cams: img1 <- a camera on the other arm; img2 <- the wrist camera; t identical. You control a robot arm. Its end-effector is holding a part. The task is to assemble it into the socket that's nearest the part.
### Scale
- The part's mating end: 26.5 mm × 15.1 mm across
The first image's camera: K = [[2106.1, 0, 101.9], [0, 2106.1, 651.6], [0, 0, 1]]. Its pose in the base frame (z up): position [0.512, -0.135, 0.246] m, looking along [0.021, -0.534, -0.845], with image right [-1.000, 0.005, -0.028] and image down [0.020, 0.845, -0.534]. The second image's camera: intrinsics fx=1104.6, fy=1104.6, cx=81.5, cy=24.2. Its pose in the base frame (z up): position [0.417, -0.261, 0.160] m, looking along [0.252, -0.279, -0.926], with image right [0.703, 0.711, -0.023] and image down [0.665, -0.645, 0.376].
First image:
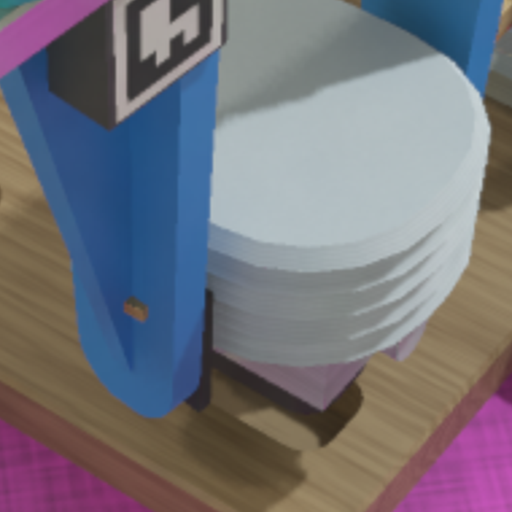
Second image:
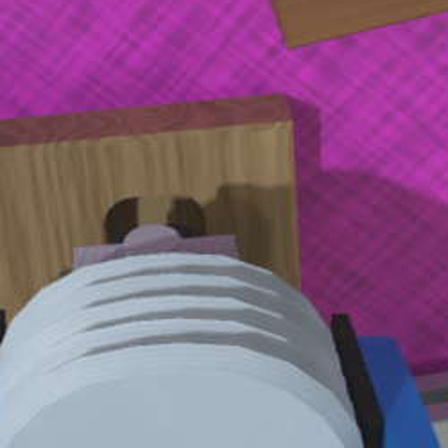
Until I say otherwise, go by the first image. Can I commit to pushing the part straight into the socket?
Yes. It's lined up and straight, so push it straight in.
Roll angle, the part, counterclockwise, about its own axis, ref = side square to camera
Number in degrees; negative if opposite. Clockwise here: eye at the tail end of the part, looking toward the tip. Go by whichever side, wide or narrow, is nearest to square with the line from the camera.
-33
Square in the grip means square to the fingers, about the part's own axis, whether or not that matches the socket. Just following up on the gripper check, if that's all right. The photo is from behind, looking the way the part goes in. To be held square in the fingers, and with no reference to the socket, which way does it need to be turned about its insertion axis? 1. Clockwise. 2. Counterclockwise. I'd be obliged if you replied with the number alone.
1
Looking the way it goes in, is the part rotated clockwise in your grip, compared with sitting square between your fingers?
No
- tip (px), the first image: (267, 349)
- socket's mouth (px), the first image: (266, 381)
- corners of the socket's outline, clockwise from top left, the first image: (221, 305), (376, 391), (313, 461), (157, 371)
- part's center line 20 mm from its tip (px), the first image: (274, 247)
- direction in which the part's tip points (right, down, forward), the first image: [0.03, 0.54, 0.84]
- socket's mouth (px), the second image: (159, 270)
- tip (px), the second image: (161, 297)
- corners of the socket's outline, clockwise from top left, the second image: (100, 200), (202, 190), (215, 337), (118, 345)
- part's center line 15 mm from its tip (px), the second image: (165, 364)
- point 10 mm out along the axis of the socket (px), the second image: (162, 310)
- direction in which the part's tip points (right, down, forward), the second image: [0.03, -0.38, 0.93]
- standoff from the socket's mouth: 0.0069 m
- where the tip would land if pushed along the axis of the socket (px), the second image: (159, 270)
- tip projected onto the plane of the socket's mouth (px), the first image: (266, 381)
